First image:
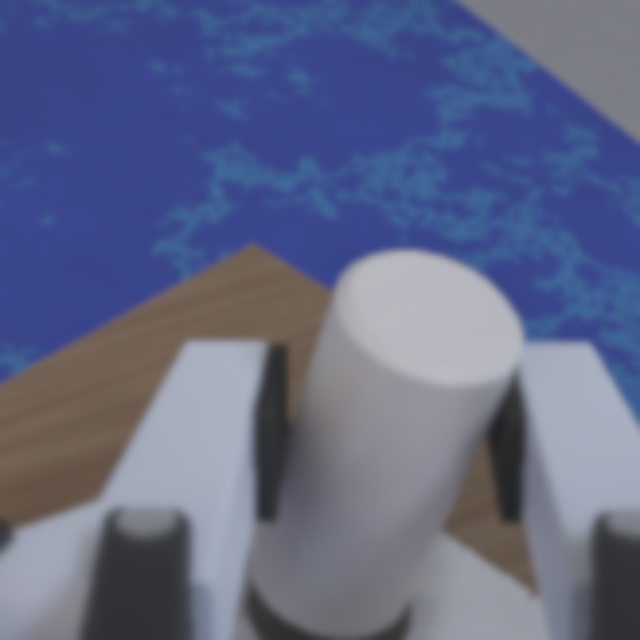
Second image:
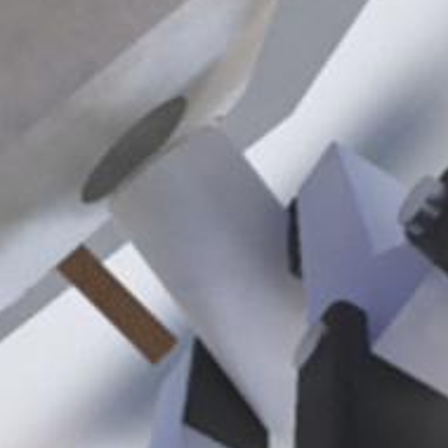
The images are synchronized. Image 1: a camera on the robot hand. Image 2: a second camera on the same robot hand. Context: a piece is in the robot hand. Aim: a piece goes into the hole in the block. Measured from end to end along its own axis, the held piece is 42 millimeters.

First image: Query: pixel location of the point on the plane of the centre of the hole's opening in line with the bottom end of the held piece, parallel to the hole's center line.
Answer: x=324, y=597
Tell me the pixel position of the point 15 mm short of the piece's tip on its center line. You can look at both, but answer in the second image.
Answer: x=229, y=253
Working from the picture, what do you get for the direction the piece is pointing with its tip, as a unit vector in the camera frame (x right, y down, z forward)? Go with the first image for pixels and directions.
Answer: [-0.28, 0.75, 0.60]
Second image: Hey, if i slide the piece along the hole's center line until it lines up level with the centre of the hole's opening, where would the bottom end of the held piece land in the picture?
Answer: x=143, y=146
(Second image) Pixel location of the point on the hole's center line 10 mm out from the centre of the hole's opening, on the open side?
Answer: x=188, y=202
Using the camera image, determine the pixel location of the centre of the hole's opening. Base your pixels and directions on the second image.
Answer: x=135, y=150
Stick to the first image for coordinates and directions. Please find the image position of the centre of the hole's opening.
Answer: x=329, y=608
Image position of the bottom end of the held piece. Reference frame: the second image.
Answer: x=161, y=164
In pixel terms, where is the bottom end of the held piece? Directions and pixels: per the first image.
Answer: x=327, y=577
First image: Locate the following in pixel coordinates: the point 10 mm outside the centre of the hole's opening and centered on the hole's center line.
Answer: x=337, y=550
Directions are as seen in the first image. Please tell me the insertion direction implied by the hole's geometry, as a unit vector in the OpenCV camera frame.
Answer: [-0.13, 0.79, 0.60]
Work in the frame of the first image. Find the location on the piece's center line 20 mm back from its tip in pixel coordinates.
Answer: x=373, y=459
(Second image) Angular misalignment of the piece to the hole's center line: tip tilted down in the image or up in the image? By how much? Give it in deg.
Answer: 9° up
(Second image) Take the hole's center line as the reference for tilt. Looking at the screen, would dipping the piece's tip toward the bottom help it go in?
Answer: Yes
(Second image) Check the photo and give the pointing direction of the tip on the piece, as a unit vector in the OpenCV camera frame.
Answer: [-0.60, -0.79, 0.11]
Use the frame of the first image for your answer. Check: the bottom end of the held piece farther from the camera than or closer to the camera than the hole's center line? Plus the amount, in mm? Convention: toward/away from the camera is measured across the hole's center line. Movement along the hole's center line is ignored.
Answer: 1.6 mm farther
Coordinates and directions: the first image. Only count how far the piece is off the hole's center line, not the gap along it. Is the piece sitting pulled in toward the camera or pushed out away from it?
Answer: Pushed out away from the camera, 1.6 mm.
